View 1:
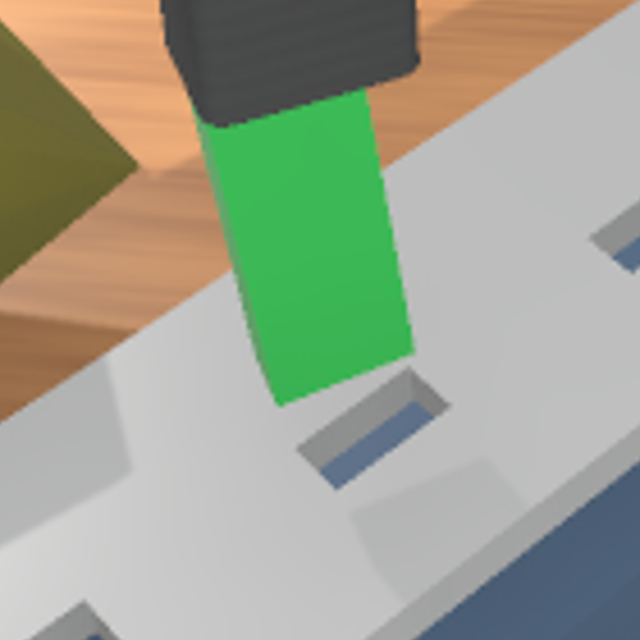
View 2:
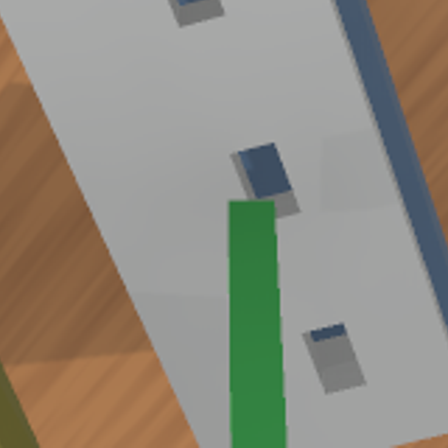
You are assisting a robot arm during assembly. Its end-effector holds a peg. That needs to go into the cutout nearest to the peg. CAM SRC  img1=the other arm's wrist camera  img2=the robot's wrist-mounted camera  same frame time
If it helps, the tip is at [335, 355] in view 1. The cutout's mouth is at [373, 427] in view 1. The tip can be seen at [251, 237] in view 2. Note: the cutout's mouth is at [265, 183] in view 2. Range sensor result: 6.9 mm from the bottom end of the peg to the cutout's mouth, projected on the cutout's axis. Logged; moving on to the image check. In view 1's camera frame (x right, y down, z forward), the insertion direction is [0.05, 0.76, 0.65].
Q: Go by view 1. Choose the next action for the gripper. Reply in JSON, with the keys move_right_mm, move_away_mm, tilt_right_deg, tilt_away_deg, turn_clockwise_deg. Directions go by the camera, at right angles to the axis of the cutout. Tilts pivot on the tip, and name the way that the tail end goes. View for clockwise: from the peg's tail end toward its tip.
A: {"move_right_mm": 1.5, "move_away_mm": -1.5, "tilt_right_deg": 0, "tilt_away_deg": 0, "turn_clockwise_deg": -17}
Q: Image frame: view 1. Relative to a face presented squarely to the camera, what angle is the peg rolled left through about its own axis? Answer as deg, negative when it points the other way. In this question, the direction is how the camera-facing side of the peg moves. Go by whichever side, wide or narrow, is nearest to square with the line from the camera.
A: -10
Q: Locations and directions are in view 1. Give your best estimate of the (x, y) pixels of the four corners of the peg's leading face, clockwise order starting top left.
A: [255, 358], [391, 305], [415, 352], [277, 407]
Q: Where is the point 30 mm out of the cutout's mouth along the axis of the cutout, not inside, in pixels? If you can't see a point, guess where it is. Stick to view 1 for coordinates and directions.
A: [311, 138]
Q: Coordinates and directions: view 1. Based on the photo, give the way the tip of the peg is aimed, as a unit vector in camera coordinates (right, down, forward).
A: [0.05, 0.76, 0.65]
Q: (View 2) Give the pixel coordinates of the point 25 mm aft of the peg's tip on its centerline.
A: [257, 433]
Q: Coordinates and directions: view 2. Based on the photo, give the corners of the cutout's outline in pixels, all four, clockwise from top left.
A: [229, 154], [274, 142], [301, 212], [257, 223]
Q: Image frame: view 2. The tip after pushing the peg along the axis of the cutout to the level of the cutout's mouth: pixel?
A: [250, 192]
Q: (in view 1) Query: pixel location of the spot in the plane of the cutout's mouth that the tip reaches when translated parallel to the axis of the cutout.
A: [349, 416]
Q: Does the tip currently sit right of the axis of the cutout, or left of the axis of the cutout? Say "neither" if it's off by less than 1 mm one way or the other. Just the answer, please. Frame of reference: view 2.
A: Left
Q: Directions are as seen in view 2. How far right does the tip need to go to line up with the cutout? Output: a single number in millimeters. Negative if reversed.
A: 1.8
